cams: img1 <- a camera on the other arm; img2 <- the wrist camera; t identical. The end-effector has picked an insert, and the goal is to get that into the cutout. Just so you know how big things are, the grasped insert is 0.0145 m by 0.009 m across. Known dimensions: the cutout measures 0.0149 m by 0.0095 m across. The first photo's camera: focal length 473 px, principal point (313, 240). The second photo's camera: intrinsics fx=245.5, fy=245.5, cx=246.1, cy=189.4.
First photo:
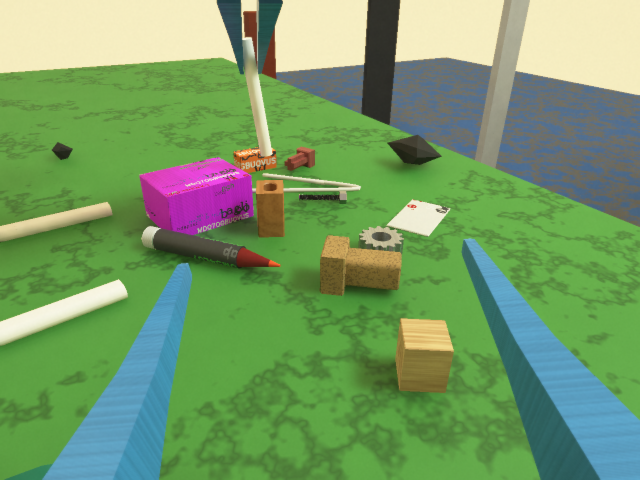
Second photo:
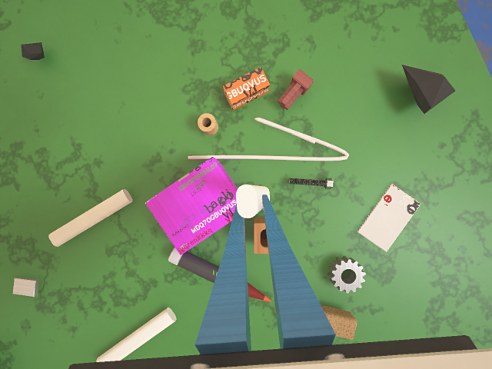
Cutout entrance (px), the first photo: (269, 186)
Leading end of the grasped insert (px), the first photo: (266, 153)
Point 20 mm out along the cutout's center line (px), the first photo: (268, 160)
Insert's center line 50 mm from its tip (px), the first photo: (254, 87)
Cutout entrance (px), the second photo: (266, 238)
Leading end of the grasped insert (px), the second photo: (263, 195)
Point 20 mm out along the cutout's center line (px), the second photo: (267, 244)
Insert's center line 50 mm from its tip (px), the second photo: (255, 198)
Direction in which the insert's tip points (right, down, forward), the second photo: [0.16, 0.00, 0.99]
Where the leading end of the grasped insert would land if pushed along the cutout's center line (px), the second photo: (262, 195)
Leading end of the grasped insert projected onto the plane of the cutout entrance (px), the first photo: (267, 169)
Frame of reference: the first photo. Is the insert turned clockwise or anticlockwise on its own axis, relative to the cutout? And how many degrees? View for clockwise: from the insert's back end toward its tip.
Anticlockwise, 5°
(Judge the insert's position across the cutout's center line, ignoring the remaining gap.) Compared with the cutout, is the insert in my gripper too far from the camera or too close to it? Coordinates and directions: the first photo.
It's too far from the camera.
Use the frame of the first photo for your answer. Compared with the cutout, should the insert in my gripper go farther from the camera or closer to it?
It should go closer to the camera.
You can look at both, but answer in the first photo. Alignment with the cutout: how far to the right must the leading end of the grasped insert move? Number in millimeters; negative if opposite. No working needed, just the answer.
1.6
